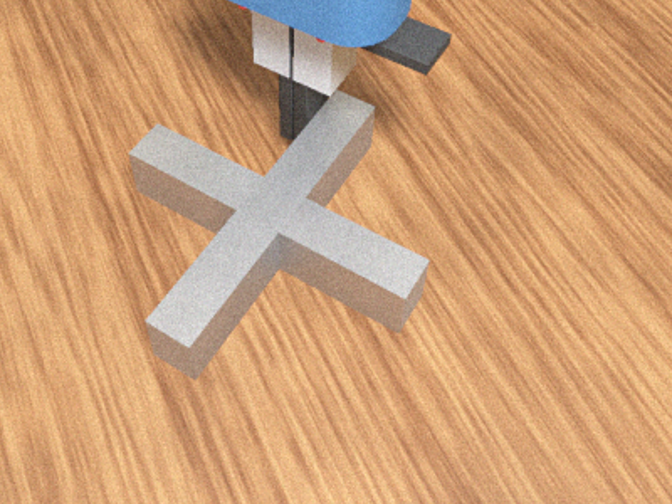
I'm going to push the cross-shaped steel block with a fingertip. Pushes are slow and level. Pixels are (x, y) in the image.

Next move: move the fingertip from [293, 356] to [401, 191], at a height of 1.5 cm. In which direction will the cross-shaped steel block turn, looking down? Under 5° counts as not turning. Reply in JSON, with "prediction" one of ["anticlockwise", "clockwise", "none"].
{"prediction": "anticlockwise"}
